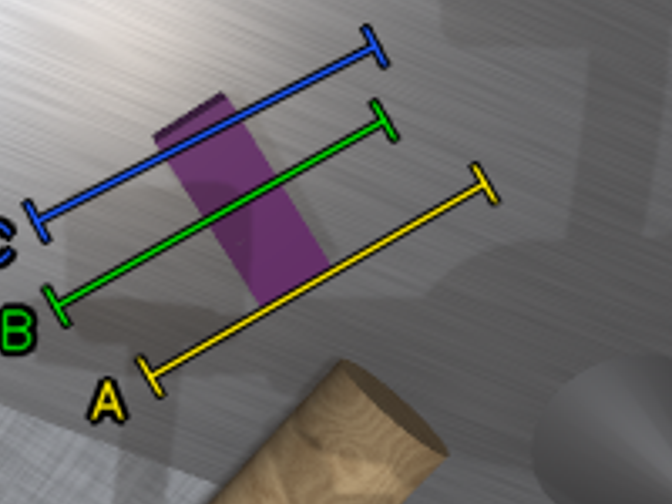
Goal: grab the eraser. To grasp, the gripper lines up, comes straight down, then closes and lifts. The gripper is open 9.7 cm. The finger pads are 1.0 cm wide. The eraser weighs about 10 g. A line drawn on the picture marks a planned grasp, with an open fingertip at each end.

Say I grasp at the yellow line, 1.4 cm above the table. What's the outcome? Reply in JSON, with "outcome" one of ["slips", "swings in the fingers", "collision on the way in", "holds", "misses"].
{"outcome": "misses"}
